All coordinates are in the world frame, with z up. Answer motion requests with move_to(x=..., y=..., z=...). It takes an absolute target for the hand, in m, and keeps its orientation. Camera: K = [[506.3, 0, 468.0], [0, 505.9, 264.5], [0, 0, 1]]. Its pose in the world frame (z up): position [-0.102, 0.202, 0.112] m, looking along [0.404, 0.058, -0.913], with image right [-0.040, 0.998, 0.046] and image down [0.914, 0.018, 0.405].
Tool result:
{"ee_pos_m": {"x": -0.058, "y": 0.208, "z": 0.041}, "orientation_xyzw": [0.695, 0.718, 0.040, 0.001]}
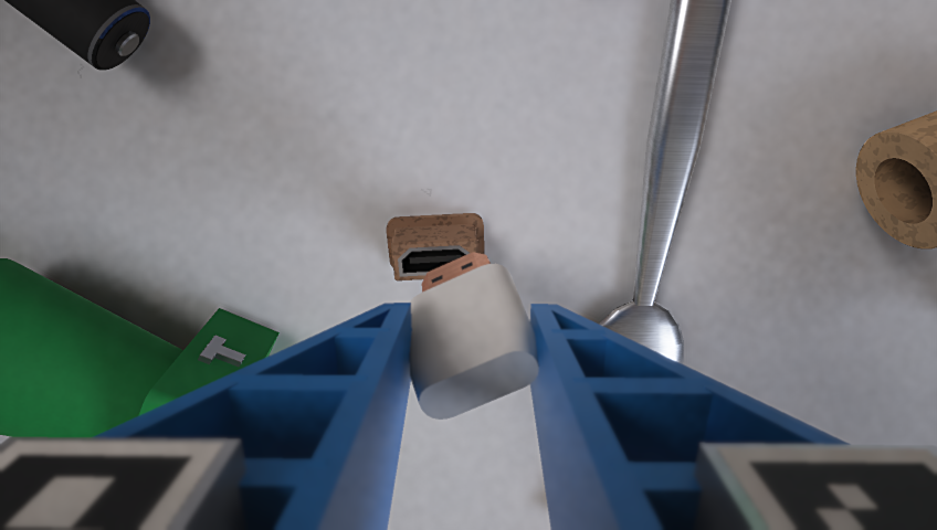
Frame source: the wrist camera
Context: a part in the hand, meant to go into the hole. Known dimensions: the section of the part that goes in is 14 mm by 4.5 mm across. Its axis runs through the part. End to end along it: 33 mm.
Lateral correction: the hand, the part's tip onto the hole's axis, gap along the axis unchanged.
move_to(x=-0.056, y=0.204, z=0.041)

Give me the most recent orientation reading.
[0.695, 0.718, 0.040, 0.001]

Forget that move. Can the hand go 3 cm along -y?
move_to(x=-0.058, y=0.178, z=0.041)
